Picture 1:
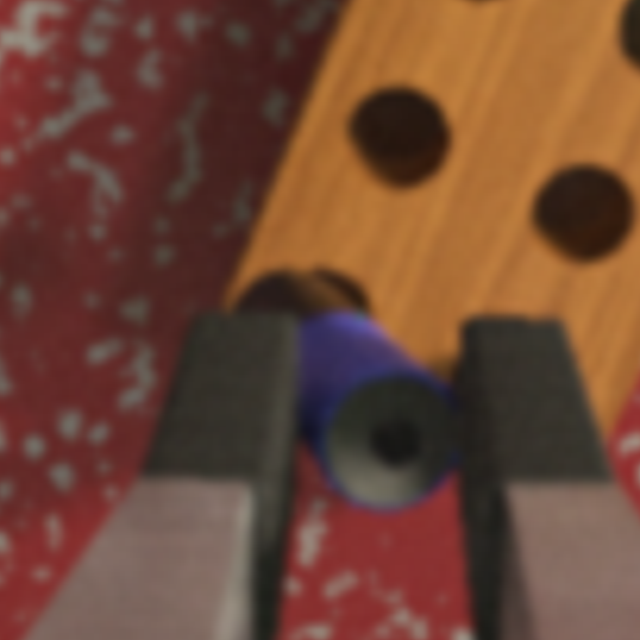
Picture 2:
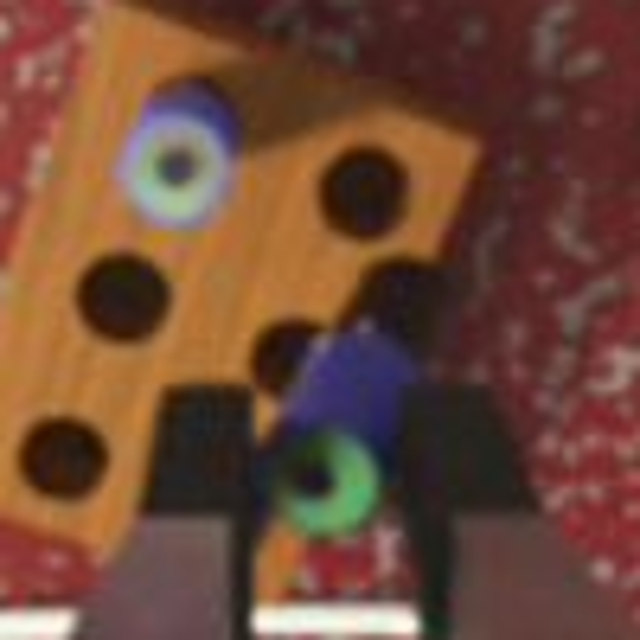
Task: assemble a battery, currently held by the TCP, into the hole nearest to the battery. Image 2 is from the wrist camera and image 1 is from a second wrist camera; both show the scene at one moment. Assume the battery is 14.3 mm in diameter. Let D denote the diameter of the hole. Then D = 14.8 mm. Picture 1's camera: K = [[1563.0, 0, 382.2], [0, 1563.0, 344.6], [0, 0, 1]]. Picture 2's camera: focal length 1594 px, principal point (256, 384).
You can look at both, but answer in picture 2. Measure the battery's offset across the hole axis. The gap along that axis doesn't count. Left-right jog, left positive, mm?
3.7 mm

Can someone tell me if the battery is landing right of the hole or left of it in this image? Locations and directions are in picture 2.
It's landing right of it.

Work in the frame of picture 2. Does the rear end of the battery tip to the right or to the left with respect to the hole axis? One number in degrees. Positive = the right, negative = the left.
-15

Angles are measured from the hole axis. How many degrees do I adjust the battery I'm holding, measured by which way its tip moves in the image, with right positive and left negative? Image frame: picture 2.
-15°

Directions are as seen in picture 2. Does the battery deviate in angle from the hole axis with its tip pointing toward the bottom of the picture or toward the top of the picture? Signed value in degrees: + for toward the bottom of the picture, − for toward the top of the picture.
-6

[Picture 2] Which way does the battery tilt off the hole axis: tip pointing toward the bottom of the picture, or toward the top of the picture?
Up

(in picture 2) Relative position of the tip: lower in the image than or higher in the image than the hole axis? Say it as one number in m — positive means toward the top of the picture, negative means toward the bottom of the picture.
-0.0087

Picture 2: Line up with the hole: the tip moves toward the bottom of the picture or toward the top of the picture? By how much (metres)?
Up, 0.0087 m
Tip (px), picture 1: (284, 324)
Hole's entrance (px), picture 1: (321, 317)
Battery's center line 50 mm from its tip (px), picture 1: (393, 440)
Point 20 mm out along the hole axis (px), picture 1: (316, 366)
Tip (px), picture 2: (404, 303)
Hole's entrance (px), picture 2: (365, 194)
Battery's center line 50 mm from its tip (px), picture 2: (315, 478)

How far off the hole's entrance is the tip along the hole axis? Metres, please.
Unclear from this far: roughly 0.0220 to 0.0470 m. A closer look would help.
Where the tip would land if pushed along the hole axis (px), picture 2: (389, 252)
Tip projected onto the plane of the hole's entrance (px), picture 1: (296, 257)
